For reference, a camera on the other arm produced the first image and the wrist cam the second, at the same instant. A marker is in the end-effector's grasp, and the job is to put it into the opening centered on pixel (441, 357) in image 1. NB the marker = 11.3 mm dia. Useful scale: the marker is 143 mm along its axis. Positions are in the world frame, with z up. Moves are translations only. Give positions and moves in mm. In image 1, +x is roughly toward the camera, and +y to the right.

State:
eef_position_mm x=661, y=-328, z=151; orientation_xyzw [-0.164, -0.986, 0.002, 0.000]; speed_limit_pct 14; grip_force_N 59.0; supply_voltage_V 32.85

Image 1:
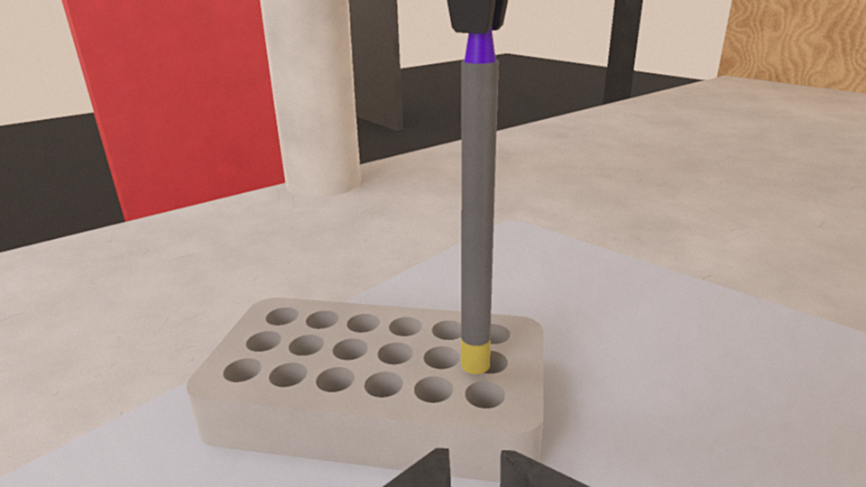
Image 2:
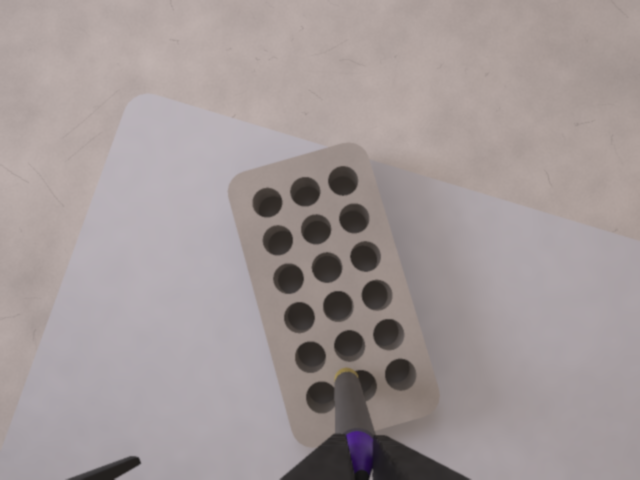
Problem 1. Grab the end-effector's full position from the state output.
x=661, y=-328, z=151

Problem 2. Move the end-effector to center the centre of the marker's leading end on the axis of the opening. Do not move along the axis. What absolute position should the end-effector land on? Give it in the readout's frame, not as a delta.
x=655, y=-342, z=151
